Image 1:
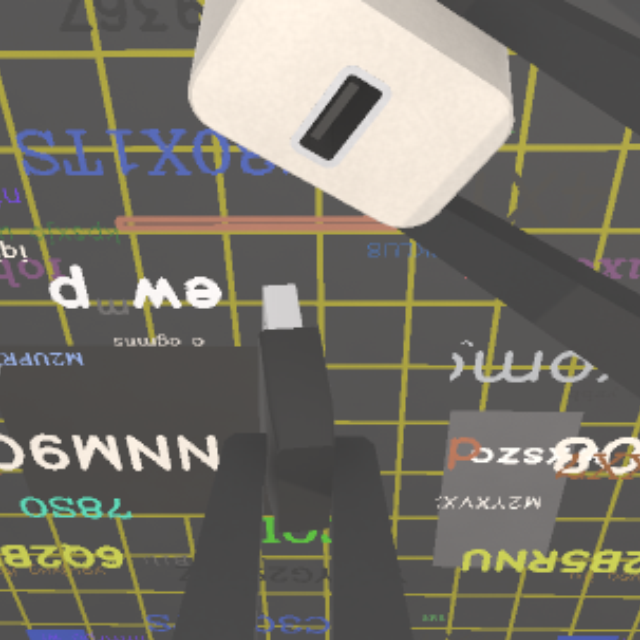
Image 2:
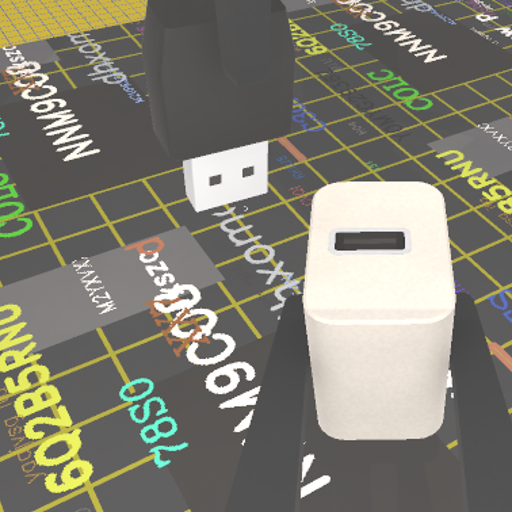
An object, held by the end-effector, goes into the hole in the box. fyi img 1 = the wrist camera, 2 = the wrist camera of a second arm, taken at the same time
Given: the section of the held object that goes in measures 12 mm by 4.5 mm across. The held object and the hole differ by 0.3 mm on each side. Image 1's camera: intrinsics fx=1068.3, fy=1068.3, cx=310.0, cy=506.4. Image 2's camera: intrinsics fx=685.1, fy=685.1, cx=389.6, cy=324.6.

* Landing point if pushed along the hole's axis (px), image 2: (241, 261)
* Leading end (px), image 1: (278, 318)
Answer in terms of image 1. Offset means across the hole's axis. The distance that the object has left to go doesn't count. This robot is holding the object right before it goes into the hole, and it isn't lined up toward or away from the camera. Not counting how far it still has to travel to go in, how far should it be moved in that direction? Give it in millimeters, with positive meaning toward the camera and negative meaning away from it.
+22.3 mm
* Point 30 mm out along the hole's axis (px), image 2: (366, 85)
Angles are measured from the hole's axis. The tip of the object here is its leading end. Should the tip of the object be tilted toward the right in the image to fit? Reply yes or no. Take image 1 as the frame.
yes
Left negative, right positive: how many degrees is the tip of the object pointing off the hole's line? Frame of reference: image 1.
-9.5°
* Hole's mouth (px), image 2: (369, 240)
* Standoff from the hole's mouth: 14.5 mm
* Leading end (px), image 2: (227, 194)
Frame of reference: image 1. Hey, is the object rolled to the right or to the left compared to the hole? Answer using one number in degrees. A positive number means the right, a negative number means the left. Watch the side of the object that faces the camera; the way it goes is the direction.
-30.4
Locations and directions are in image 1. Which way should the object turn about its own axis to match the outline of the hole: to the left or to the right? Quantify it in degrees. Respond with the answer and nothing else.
30.4° right
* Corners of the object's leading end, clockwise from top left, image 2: (185, 194), (256, 176), (268, 193), (196, 213)
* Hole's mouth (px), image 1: (339, 118)
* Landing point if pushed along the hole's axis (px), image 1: (285, 247)
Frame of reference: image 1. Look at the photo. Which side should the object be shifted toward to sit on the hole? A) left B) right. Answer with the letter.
B
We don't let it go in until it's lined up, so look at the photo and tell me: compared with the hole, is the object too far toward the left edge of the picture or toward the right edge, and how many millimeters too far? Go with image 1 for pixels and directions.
Toward the left edge, 6.1 mm
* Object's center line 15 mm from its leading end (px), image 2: (223, 116)
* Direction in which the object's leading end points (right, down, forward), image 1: [-0.12, -0.77, 0.62]
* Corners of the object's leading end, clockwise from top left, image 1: (262, 284), (295, 282), (294, 349), (262, 351)
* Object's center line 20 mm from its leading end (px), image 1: (294, 422)
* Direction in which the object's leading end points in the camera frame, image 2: [-0.15, 0.59, 0.79]
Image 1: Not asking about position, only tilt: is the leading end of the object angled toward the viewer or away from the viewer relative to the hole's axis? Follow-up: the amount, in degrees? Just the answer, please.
4.5° away
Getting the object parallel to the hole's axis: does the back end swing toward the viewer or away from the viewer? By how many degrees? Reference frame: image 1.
4.5° away
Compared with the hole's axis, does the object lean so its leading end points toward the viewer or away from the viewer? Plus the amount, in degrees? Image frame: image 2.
7.4° away
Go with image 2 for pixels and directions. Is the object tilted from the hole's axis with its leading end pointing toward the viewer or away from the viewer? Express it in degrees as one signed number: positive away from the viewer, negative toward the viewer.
7.4
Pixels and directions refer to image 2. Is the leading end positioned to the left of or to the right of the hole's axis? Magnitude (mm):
23.0 mm left
